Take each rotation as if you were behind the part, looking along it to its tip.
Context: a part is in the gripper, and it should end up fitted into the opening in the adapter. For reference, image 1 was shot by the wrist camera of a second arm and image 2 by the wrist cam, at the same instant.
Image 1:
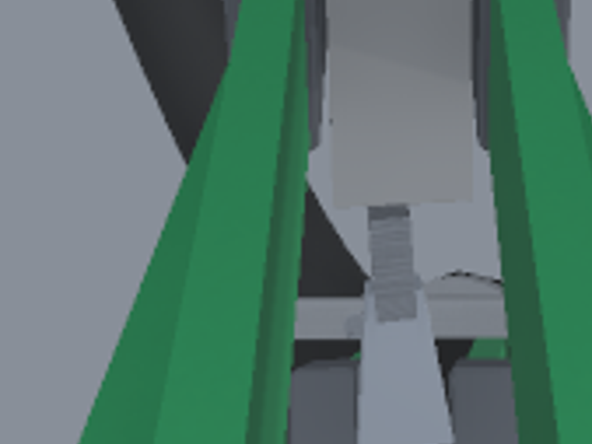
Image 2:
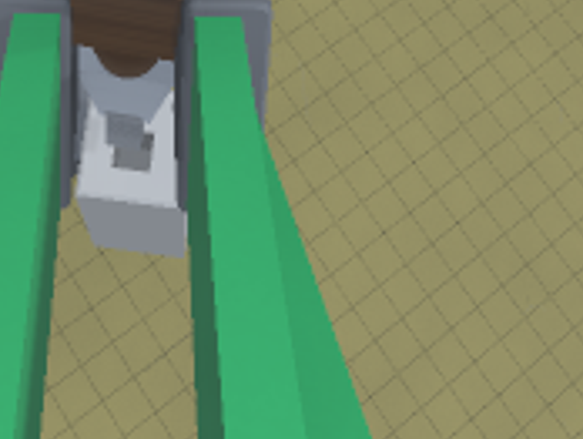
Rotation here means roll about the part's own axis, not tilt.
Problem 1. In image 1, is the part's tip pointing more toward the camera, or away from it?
Toward
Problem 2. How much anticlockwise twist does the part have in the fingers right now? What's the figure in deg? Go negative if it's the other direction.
-9
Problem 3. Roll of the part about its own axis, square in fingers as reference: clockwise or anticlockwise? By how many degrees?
Clockwise, 9°
